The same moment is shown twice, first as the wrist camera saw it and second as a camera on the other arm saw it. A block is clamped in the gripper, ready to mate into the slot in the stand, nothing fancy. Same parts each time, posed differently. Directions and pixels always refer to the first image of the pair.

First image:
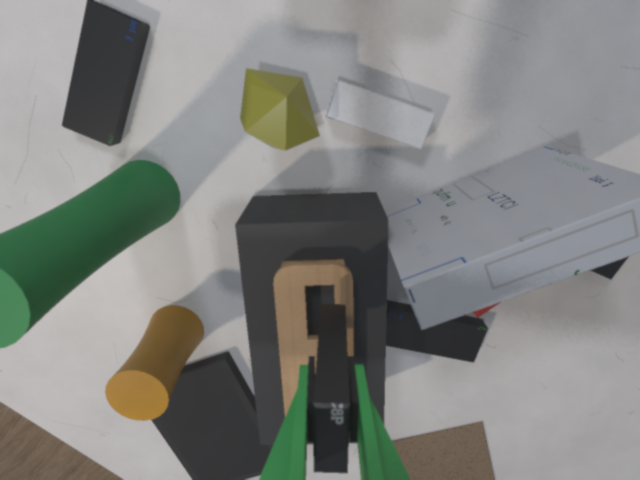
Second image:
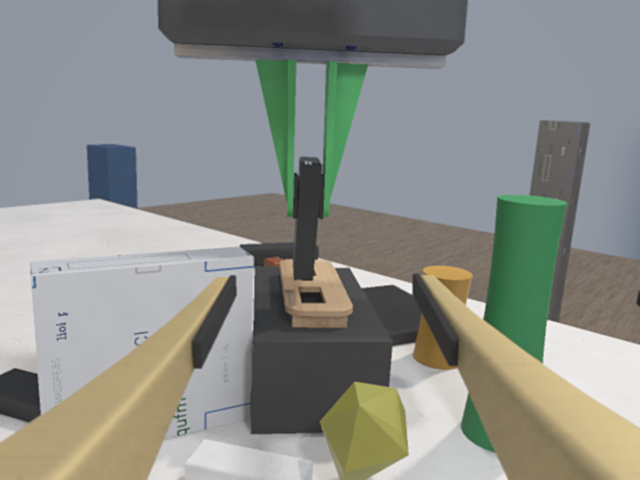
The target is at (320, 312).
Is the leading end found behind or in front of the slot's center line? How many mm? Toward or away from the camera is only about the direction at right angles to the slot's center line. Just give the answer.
behind, 1 mm
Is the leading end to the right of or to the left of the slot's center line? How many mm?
right, 5 mm
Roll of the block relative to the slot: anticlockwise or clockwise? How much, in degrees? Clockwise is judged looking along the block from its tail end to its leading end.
clockwise, 2°
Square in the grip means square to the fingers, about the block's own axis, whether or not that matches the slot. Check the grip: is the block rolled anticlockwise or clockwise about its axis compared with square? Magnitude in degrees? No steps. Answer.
0°
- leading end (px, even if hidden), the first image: (332, 329)
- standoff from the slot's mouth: 12 mm

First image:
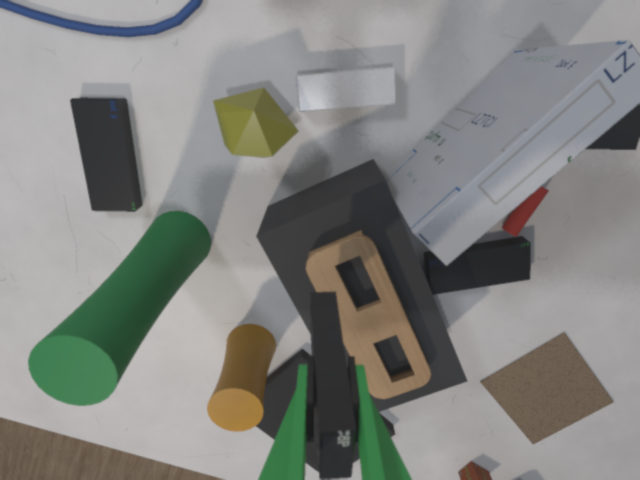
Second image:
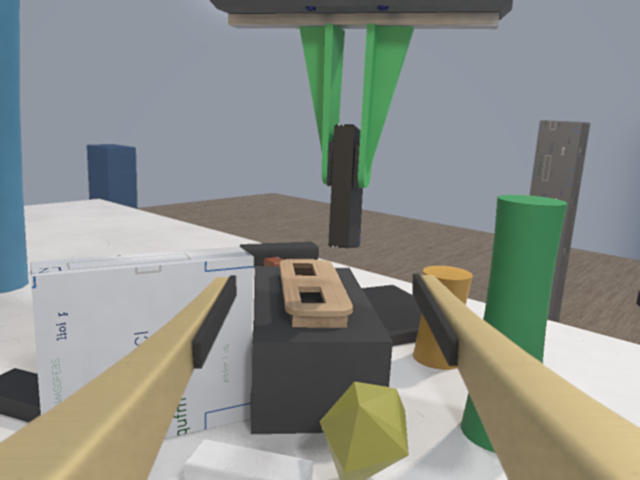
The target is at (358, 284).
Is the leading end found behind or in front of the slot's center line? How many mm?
in front, 4 mm
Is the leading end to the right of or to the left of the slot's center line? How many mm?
left, 17 mm
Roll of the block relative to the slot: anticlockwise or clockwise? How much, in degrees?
clockwise, 25°
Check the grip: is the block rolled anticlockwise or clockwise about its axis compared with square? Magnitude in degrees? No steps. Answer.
0°
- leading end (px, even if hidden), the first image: (322, 313)
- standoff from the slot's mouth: 29 mm

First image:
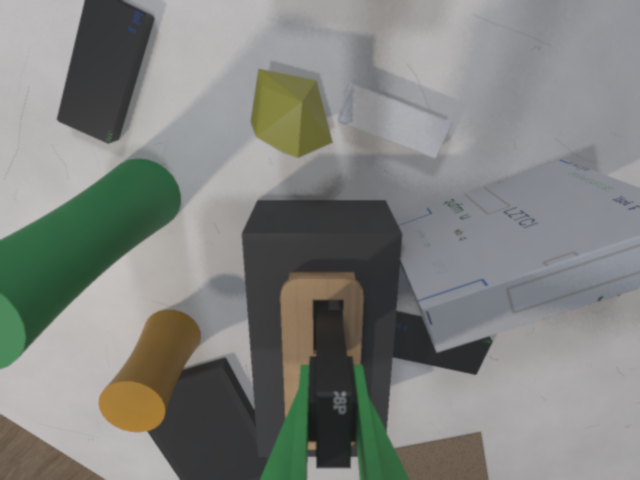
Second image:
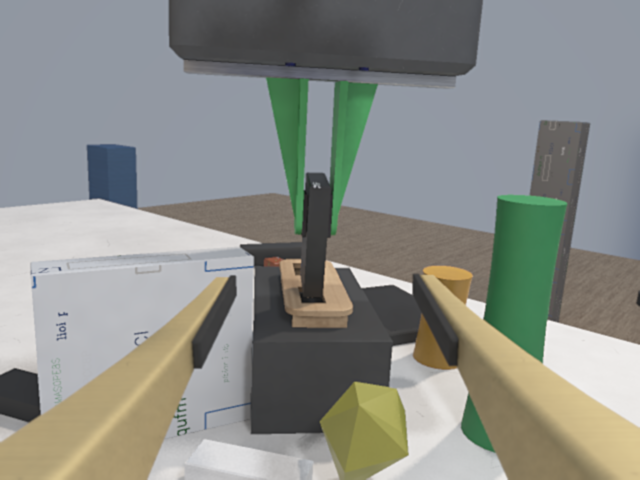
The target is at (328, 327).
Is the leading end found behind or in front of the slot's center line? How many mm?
behind, 2 mm
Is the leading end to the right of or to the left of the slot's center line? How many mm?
0 mm
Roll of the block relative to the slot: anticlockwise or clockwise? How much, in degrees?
0°
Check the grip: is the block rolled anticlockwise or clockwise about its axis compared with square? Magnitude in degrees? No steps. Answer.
0°
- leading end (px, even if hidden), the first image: (328, 336)
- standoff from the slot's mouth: 3 mm

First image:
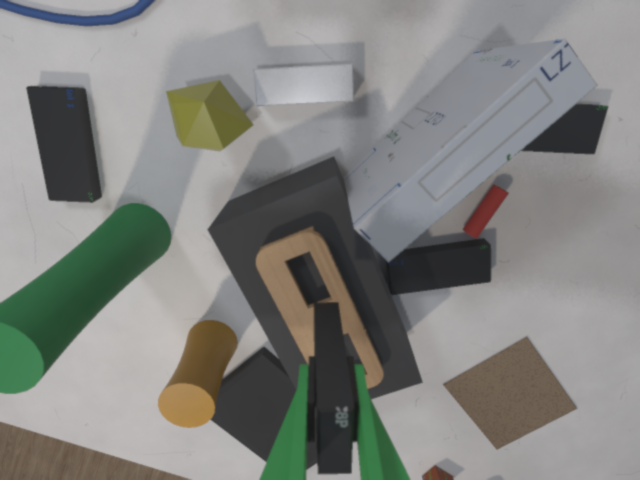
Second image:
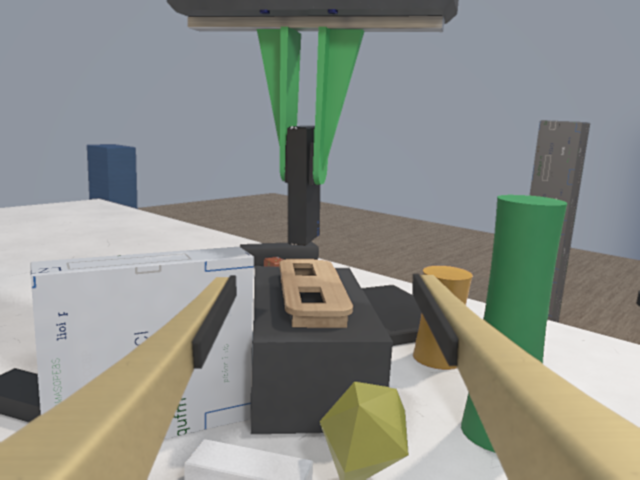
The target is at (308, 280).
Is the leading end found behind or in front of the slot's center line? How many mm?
behind, 8 mm
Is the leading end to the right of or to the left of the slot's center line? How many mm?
right, 8 mm
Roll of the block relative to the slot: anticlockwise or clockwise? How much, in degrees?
clockwise, 23°
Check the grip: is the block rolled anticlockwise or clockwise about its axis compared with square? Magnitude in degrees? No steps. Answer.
0°
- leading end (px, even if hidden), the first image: (325, 327)
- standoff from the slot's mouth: 28 mm

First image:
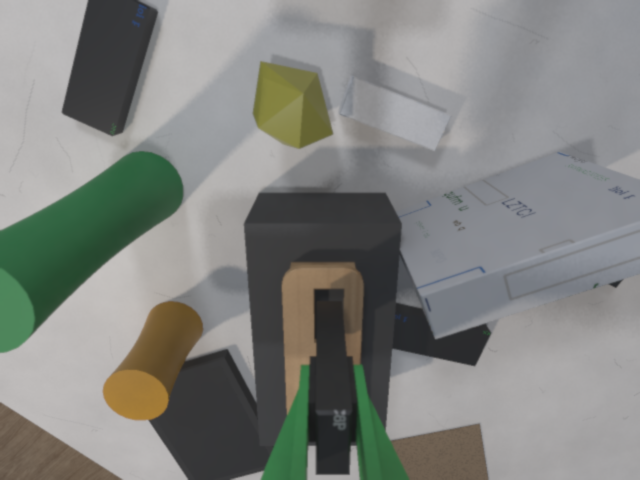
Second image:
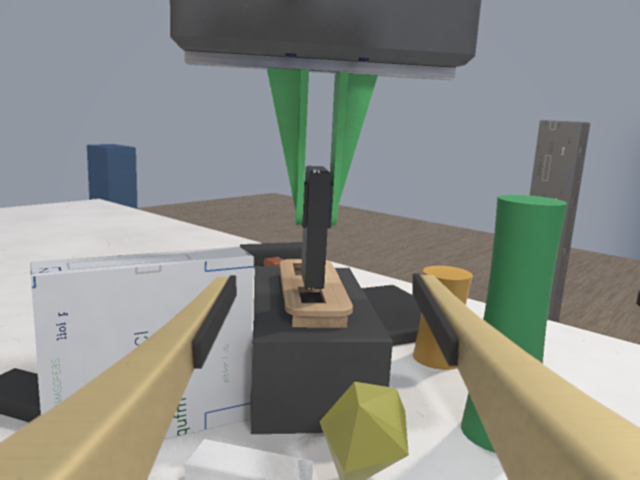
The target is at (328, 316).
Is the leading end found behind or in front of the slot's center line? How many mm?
0 mm
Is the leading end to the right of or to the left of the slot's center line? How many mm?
0 mm
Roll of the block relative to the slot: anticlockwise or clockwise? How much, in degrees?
0°
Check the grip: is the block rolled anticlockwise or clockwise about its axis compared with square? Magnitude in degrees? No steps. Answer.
0°
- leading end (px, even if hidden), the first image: (329, 325)
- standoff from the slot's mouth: 7 mm

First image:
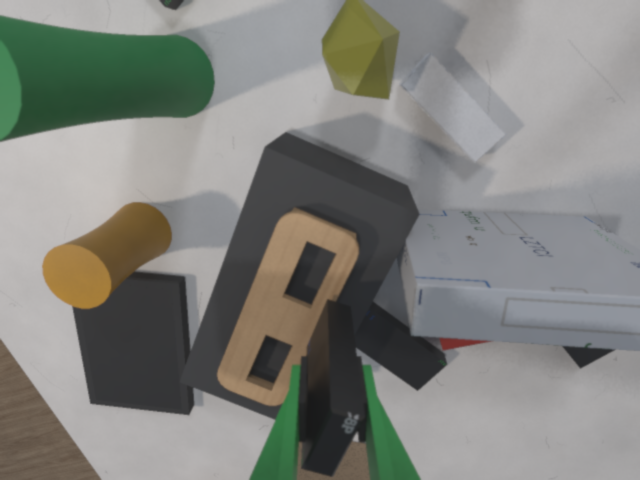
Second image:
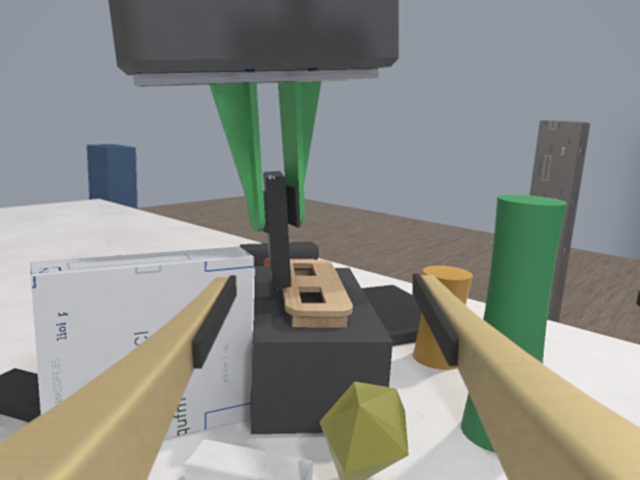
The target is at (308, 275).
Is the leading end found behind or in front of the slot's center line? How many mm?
behind, 21 mm
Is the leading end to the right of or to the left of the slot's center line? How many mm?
right, 12 mm
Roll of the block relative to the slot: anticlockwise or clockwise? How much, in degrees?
anticlockwise, 2°
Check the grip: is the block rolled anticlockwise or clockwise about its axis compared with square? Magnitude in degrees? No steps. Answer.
clockwise, 20°
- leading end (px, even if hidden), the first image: (328, 325)
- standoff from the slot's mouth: 2 mm
